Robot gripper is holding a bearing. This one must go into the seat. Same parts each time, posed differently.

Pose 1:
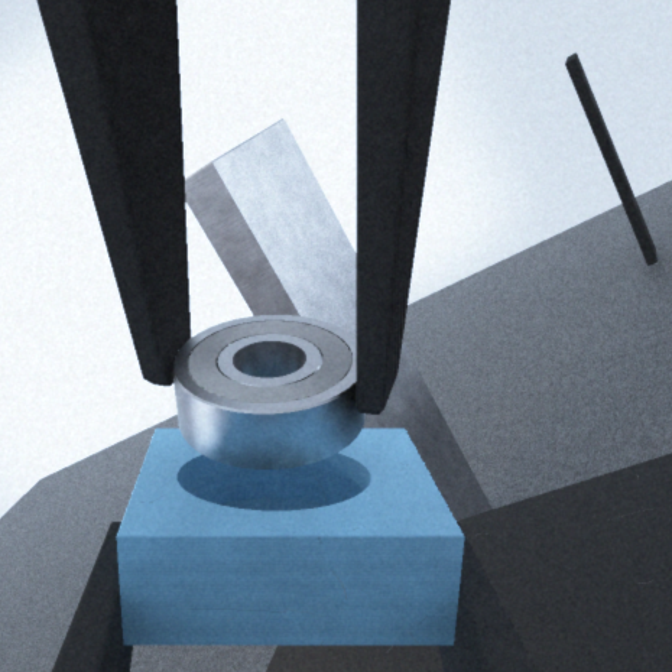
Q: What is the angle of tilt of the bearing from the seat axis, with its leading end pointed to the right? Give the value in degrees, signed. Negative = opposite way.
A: +2
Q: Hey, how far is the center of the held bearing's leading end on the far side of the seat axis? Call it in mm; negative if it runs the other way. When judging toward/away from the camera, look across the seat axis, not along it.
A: +5.9
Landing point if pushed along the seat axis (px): (271, 461)

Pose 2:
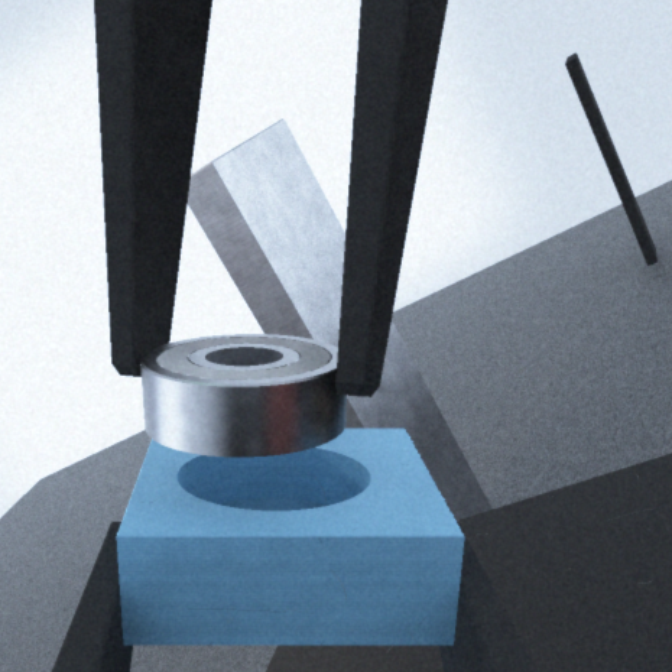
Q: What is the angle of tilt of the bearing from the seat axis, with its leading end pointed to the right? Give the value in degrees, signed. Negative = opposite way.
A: +1
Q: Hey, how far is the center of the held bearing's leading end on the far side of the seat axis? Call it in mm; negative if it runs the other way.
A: -3.6
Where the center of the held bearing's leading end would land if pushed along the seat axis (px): (245, 482)

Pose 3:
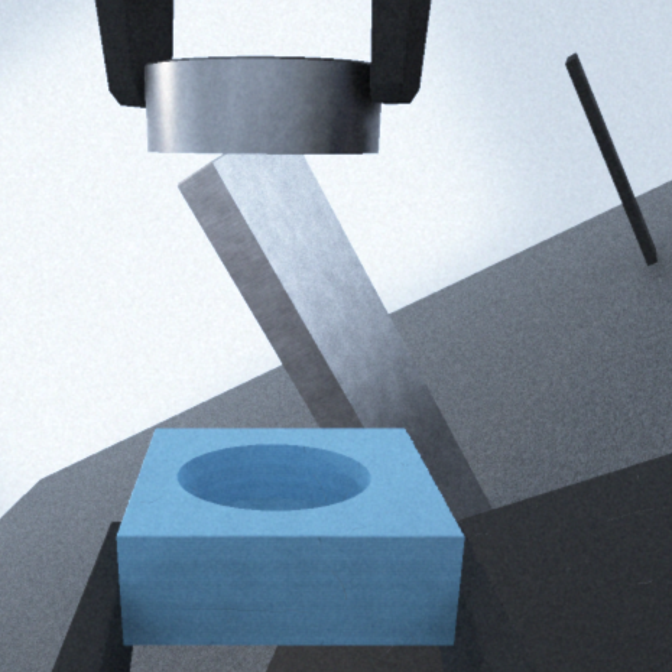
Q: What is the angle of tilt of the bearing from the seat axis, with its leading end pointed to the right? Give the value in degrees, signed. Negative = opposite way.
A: 0
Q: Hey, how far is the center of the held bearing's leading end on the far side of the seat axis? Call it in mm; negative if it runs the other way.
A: -6.2
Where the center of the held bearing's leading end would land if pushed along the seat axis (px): (261, 488)

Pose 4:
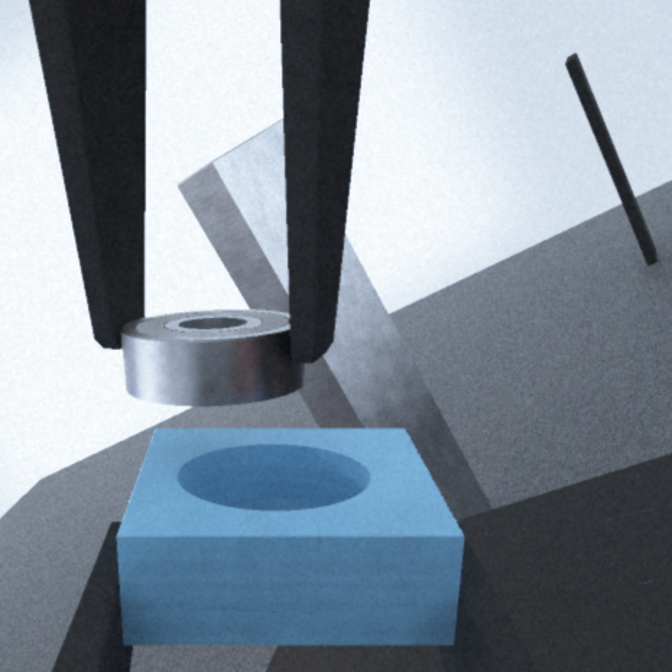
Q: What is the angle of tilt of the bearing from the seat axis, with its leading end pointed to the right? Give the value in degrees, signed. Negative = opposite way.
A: +2
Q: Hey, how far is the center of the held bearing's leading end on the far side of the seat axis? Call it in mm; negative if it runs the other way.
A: +13.9
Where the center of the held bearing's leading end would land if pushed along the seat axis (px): (217, 446)

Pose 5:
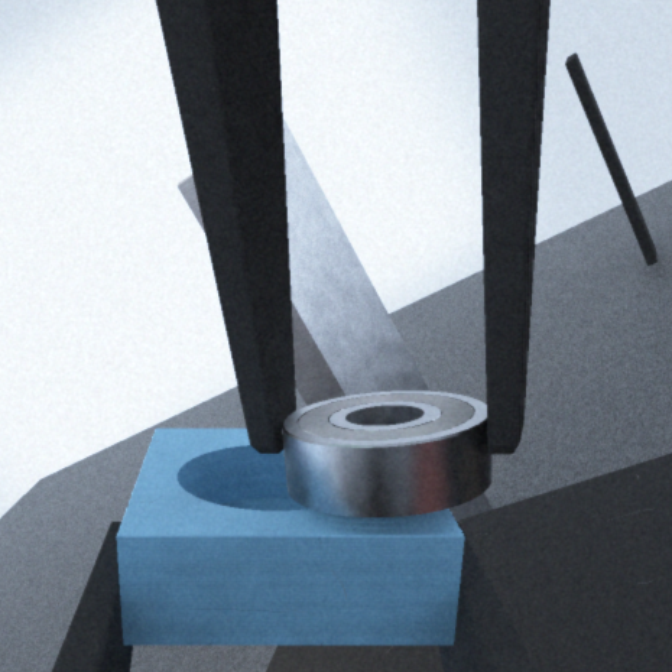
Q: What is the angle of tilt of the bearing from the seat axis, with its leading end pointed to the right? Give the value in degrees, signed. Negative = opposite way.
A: +6
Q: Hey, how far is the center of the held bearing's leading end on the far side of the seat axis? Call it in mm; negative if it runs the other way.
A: -6.1
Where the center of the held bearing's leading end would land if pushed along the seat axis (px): (387, 491)

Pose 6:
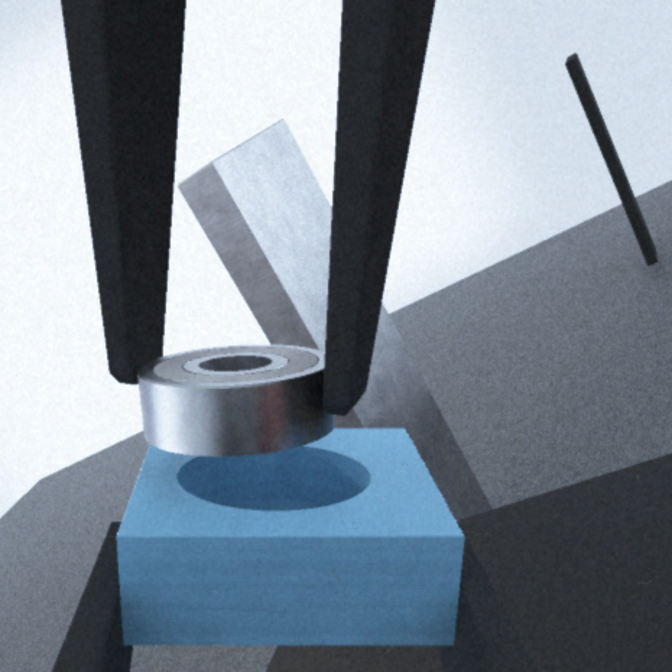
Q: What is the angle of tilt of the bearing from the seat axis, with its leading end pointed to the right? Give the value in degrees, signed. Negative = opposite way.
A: +3
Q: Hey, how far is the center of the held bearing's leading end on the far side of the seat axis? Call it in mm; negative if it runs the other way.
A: +2.0
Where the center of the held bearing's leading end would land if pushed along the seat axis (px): (239, 469)

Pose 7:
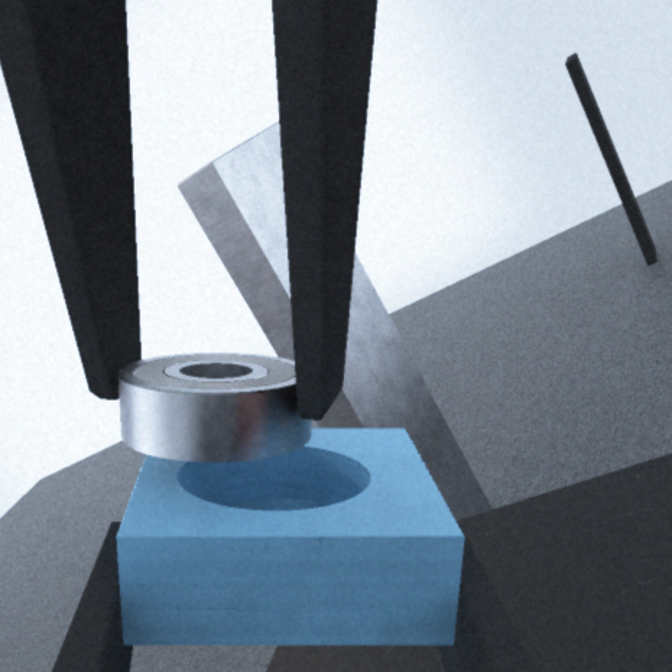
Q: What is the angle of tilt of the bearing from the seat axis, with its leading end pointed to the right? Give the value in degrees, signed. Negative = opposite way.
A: 0
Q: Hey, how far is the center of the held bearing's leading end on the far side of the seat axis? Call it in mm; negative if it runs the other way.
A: +3.1
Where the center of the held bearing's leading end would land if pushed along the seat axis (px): (217, 467)
